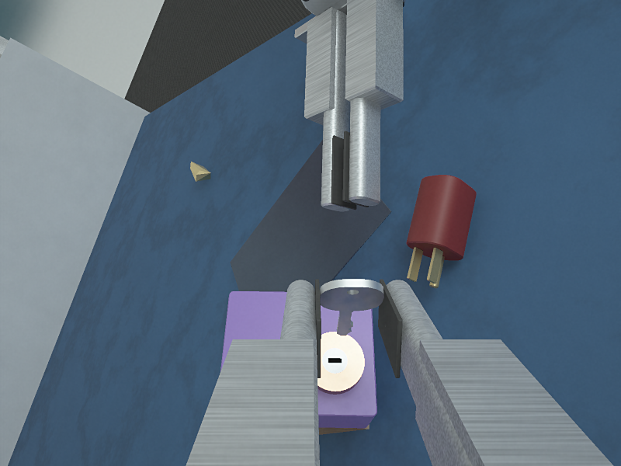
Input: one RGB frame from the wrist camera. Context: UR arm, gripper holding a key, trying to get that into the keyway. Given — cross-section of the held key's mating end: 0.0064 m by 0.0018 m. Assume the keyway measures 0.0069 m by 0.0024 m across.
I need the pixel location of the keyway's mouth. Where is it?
(334, 360)

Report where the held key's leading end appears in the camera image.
(343, 333)

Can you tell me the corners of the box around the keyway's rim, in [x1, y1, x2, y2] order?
[327, 358, 342, 363]

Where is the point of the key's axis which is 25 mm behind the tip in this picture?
(347, 313)

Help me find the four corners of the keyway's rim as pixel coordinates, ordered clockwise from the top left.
(327, 358), (341, 358), (342, 363), (327, 362)

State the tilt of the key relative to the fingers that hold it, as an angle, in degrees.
43

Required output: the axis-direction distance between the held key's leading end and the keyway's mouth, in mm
33

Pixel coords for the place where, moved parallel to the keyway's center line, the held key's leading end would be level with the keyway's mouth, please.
(339, 354)

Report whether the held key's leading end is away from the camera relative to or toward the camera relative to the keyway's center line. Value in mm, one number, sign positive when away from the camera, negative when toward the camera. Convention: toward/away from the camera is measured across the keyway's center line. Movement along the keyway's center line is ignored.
3

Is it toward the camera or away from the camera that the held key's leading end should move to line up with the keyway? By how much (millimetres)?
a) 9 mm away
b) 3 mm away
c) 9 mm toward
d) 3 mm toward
d

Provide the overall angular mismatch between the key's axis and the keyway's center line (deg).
0

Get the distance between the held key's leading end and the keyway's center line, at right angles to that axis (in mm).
4
